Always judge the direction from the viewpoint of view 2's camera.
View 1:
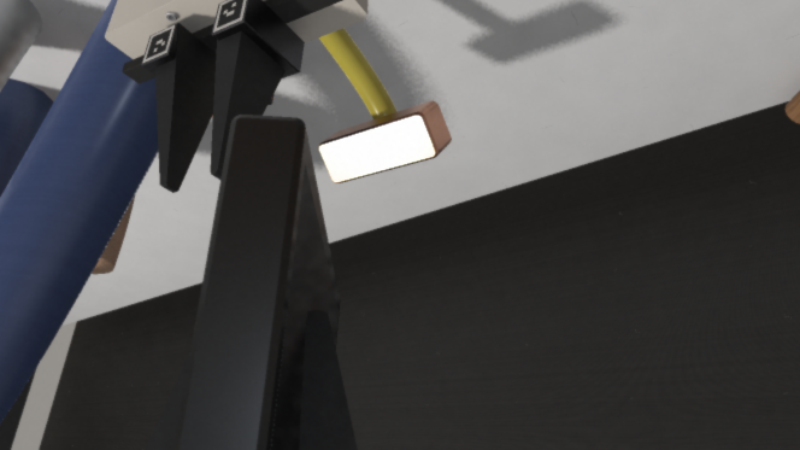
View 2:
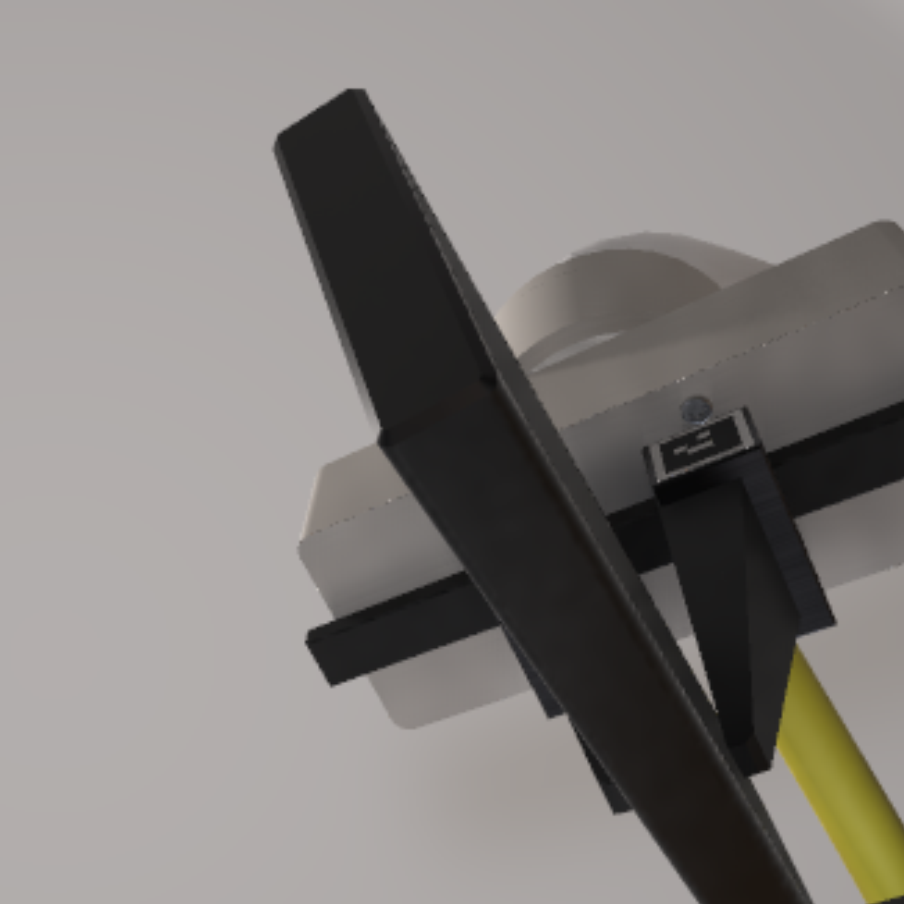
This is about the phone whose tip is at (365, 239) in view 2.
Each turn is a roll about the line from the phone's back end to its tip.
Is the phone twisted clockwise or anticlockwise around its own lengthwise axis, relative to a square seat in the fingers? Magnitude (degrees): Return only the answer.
7° anticlockwise
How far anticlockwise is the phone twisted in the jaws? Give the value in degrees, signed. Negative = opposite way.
7
